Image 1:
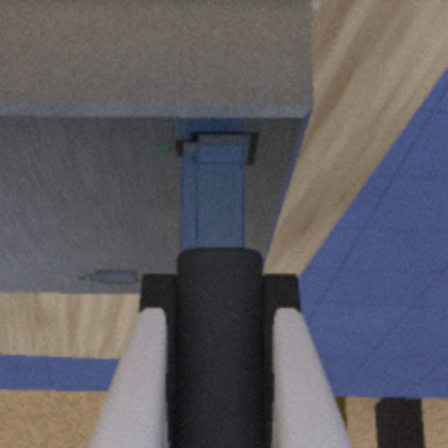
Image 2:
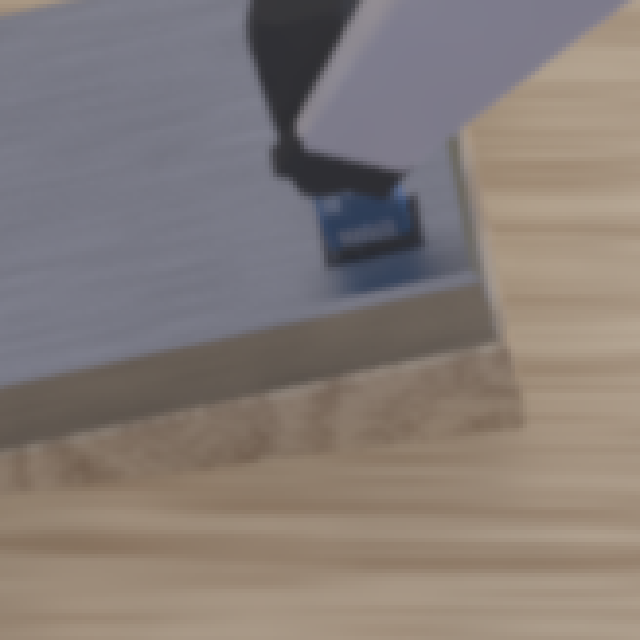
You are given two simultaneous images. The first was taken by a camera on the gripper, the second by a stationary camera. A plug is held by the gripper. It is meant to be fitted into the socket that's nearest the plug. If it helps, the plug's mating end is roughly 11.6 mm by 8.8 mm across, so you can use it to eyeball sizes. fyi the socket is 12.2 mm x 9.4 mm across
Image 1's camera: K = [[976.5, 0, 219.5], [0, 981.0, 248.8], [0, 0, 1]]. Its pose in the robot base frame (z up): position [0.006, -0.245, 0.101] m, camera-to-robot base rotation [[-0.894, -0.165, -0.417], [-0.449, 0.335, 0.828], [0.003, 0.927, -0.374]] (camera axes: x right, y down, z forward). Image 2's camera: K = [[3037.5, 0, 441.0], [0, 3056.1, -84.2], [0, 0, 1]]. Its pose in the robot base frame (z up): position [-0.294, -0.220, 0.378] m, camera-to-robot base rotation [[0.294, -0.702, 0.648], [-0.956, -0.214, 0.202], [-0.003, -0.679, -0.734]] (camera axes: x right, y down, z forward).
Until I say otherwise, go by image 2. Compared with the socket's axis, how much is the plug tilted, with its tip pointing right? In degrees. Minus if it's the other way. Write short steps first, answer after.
Tip at [367, 223]
30 mm back along its center line: [327, 92]
If it were straight, that would be at [327, 92]
The difference has a component of 0.0 px right
At about 7.53 px/mm, that's 0.0 / 7.53 = 0.0 mm
Its rear end leans asin(0.0 / 30) = 0° that way
Answer: 0
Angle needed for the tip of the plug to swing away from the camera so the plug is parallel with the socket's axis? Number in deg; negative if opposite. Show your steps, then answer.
Tip at [367, 223]
30 mm back along its center line: [327, 92]
If it were straight, that would be at [327, 92]
The difference has a component of 0.0 px farther from the camera
At about 5.83 px/mm, that's 0.0 / 5.83 = 0.0 mm
Its rear end leans asin(0.0 / 30) = 0° that way
Answer: 0
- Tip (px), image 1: [219, 157]
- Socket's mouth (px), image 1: [223, 148]
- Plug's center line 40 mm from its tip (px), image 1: [219, 440]
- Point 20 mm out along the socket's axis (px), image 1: [223, 285]
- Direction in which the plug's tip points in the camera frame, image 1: [0.00, -0.97, 0.22]
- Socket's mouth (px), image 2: [371, 231]
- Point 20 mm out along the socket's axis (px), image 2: [346, 145]
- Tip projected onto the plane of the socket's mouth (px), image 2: [368, 228]
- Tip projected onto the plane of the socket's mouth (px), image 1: [219, 149]
